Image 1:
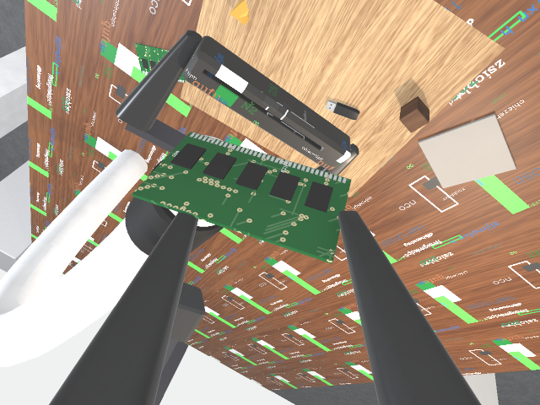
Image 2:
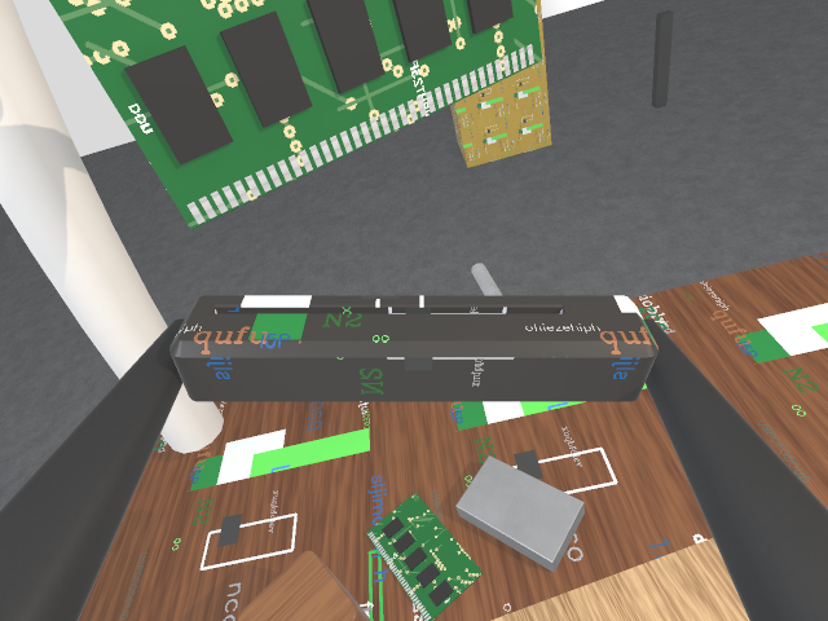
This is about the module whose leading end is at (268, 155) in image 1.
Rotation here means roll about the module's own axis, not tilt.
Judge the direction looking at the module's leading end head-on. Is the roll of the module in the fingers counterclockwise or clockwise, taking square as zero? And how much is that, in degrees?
7° counterclockwise
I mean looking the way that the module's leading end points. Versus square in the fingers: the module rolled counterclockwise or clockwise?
Clockwise
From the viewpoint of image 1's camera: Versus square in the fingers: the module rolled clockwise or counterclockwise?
Clockwise
